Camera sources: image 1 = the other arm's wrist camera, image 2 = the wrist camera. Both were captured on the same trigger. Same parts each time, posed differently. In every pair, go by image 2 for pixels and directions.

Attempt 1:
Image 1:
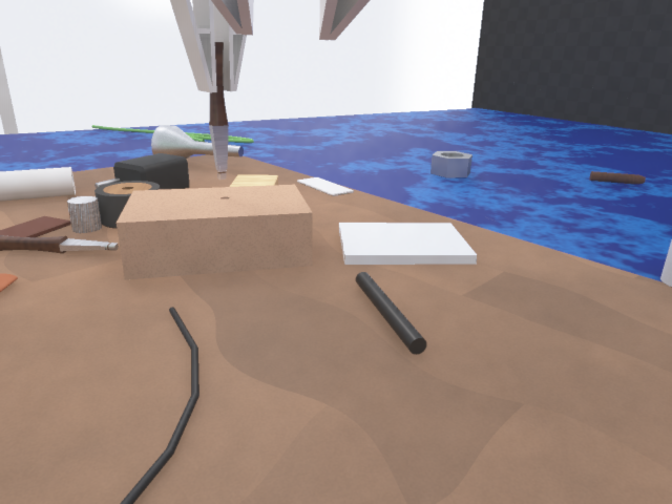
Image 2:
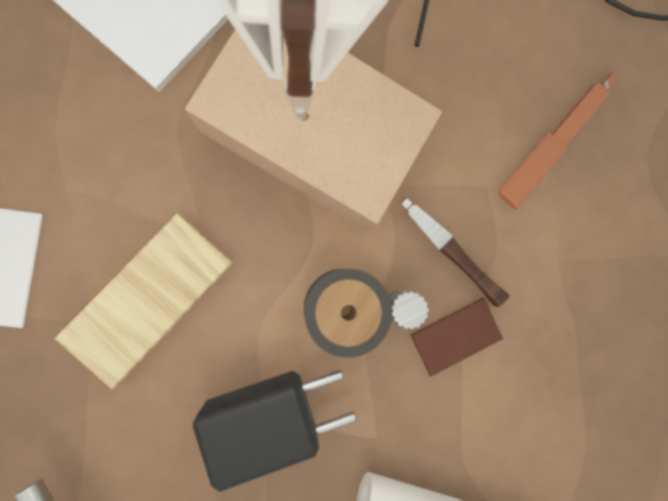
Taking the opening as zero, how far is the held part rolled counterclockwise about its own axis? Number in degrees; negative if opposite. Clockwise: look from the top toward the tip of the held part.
+29

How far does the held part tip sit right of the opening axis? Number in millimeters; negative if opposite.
-1

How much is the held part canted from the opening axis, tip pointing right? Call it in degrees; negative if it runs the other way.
+1

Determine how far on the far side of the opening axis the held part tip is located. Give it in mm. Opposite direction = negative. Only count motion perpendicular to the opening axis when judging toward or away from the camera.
-3

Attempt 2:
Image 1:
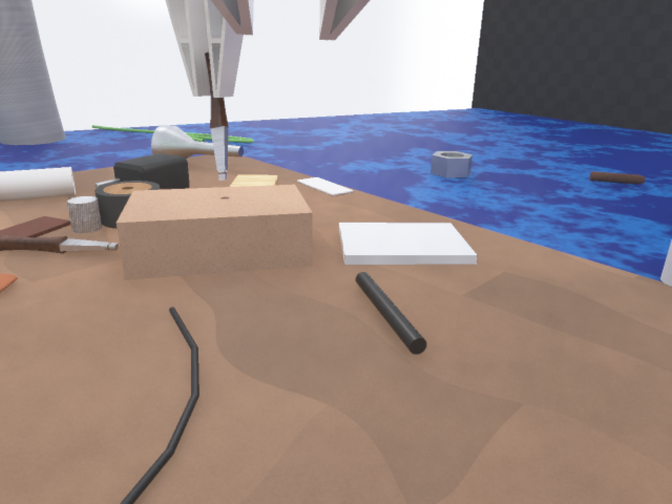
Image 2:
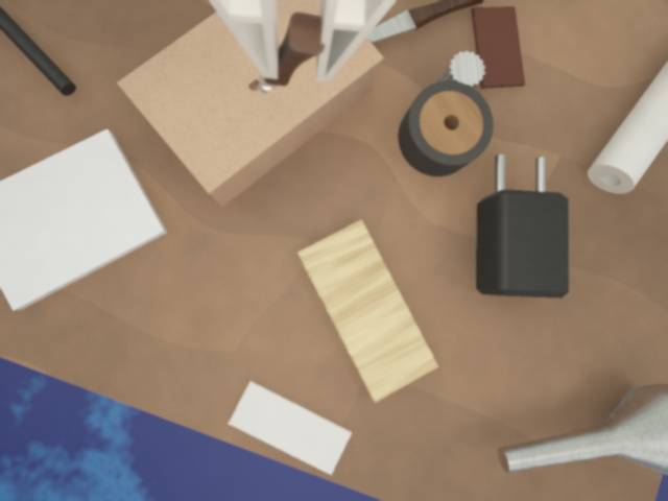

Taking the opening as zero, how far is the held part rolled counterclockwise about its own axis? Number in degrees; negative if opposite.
-41

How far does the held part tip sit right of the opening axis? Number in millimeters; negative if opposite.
+3

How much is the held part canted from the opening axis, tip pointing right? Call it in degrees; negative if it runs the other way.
-10

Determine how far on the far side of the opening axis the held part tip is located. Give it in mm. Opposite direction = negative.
-6

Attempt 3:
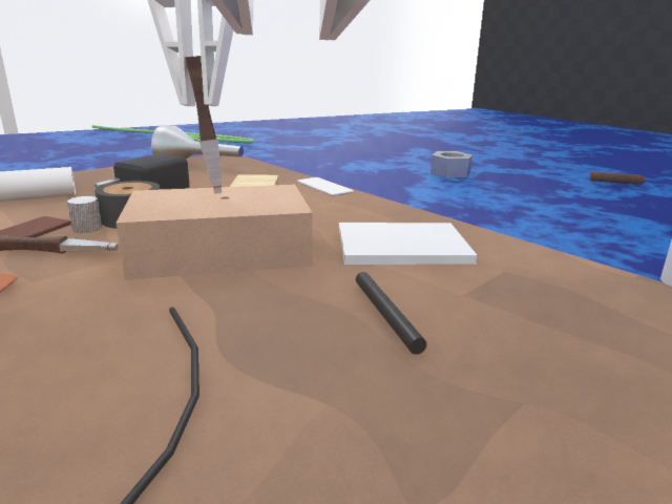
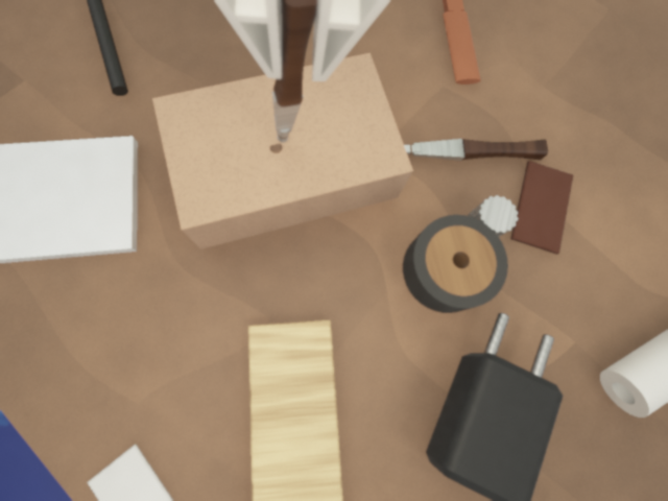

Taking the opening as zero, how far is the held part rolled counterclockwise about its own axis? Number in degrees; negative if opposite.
+1

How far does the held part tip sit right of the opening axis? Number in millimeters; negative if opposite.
+3

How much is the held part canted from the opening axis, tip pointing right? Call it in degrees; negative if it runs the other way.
-7

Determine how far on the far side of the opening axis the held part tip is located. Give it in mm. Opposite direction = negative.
+2
